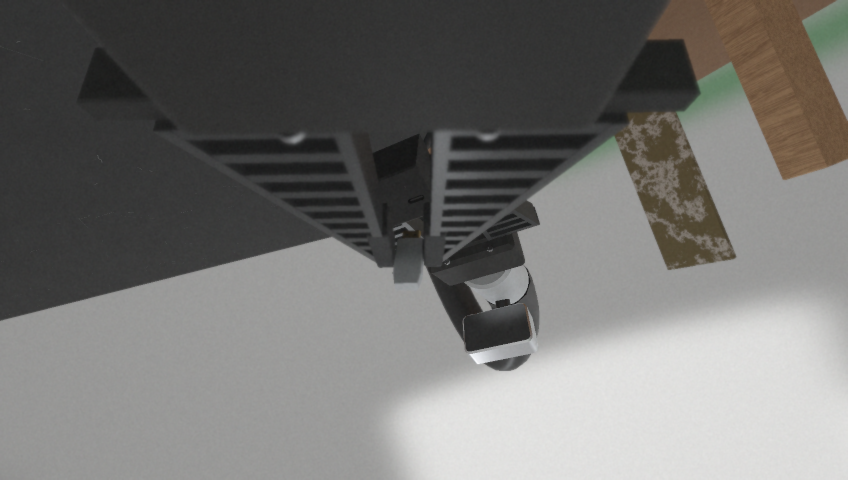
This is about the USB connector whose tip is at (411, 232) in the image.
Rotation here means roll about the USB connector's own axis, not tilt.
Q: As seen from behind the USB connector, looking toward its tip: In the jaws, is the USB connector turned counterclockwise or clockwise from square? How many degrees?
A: Counterclockwise, 4.0°

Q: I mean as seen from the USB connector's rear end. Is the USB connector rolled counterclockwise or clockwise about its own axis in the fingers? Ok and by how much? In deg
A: Counterclockwise, 4.0°
